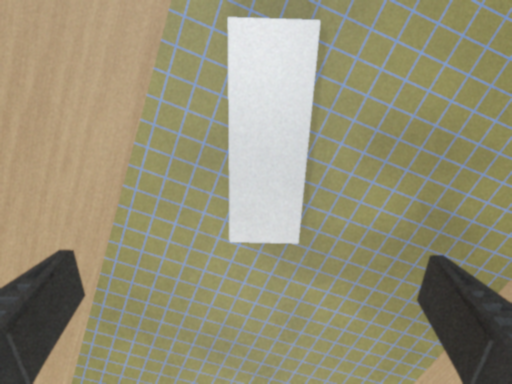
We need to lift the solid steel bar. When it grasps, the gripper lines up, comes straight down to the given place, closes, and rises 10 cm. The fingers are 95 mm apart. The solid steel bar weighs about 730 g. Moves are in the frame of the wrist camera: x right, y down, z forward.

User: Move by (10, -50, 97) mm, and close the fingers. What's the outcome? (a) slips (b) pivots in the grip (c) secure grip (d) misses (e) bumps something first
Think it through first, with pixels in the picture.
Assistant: Open fingertips: (186, 141) and (358, 144)
Their height above the table: 15 mm
Way in: clear.
The fingers overlap it by 2 mm from their tips.
Width at the pads: 43 mm
Once gripped, the pads press on it head-on.
Weight: about 730 g
Center of mass: (267, 142), 1 mm horizontally from the middle of where it's gripped
The pads can hold that.
Answer: c

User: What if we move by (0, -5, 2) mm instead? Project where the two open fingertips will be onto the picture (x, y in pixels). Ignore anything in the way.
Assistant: (83, 254) and (419, 259)

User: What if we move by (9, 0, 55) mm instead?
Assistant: (163, 244) and (383, 247)
